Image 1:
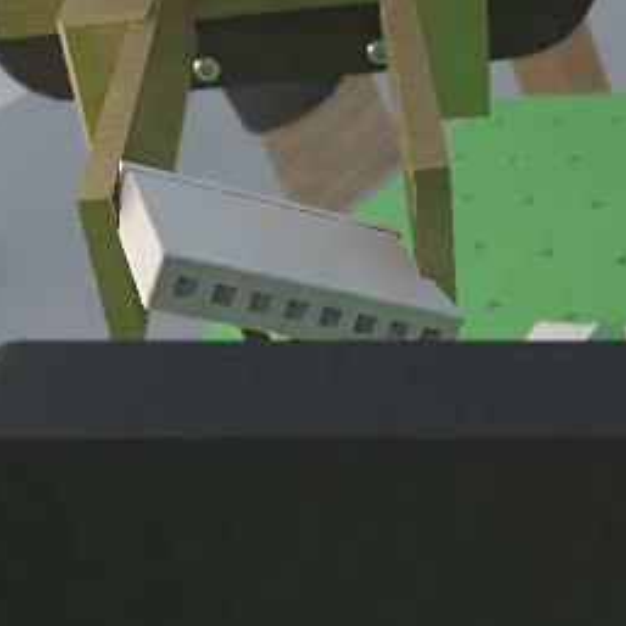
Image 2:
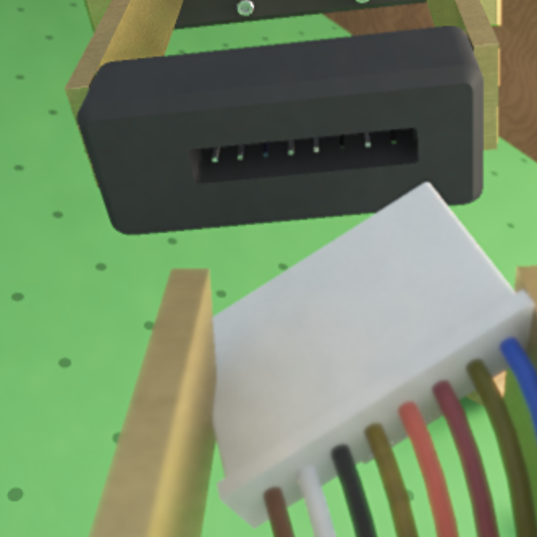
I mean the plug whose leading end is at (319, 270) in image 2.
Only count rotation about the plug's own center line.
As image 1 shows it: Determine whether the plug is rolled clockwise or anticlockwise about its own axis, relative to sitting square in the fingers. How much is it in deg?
clockwise, 27°

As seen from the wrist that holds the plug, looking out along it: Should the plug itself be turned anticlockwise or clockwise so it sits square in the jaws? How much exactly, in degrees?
clockwise, 27°

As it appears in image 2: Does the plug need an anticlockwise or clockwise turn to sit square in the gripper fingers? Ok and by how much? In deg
clockwise, 27°
